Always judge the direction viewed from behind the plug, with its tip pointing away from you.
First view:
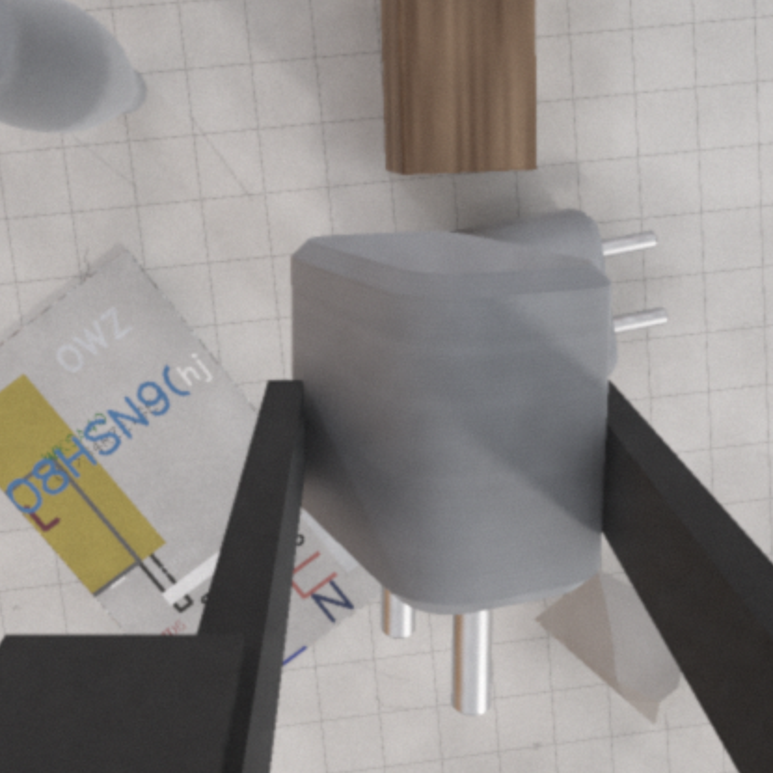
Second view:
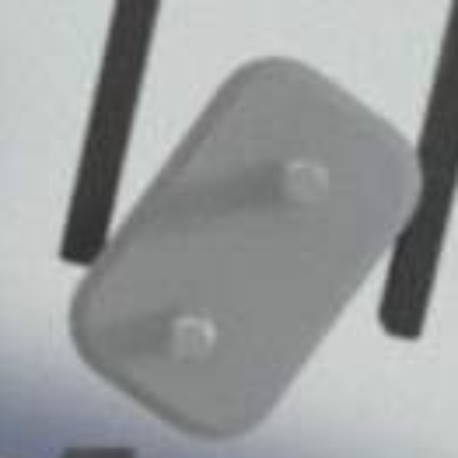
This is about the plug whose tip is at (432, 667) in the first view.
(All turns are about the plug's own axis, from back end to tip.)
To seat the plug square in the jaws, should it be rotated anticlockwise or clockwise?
clockwise
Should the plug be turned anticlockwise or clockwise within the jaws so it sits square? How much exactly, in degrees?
clockwise, 22 degrees
